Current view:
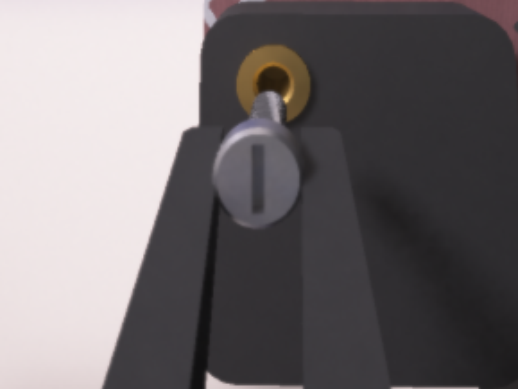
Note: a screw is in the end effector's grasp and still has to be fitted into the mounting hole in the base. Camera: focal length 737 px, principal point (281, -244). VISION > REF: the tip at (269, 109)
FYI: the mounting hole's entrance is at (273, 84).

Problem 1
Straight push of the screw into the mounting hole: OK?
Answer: Yes. It's lined up and straight, so push it straight in.
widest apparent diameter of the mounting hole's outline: 36 px
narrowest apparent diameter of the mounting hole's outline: 34 px
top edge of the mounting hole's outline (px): (273, 66)
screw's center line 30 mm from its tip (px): (259, 168)
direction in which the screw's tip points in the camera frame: [0.02, 0.22, 0.98]
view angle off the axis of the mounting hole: 12 degrees

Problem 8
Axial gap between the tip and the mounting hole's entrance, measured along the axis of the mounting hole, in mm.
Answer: Can't tell exactly when looking along the axis: about 10 to 27 mm. A side view would settle it.
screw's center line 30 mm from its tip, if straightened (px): (260, 169)
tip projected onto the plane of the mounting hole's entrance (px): (272, 85)
